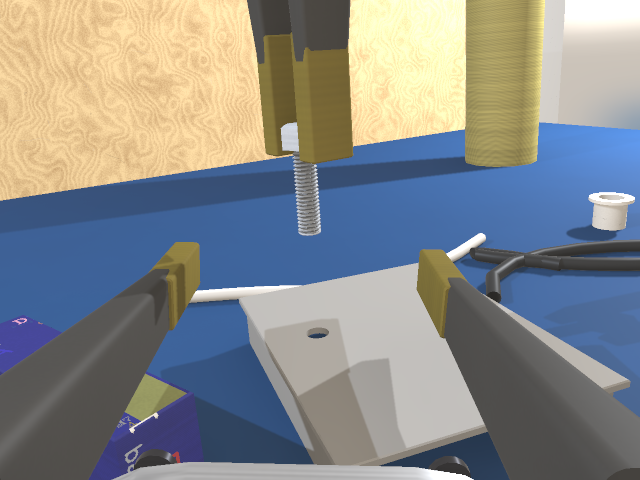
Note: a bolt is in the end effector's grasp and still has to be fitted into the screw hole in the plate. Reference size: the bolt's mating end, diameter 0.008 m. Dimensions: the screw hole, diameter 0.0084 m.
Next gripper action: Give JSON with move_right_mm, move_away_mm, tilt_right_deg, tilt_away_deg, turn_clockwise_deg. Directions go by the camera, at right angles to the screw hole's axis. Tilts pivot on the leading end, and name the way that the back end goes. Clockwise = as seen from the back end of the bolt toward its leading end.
{"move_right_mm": 0.1, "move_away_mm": 0.0, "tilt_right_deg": 0, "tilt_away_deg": 0, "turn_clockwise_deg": 0}
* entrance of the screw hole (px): [317, 332]
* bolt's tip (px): [309, 232]
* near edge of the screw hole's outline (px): [317, 338]
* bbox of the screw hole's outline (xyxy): [305, 327, 329, 338]
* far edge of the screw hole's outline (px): [317, 327]
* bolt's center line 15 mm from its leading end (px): [306, 189]
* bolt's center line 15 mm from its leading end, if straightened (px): [306, 189]
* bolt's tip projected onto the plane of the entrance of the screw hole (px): [317, 332]
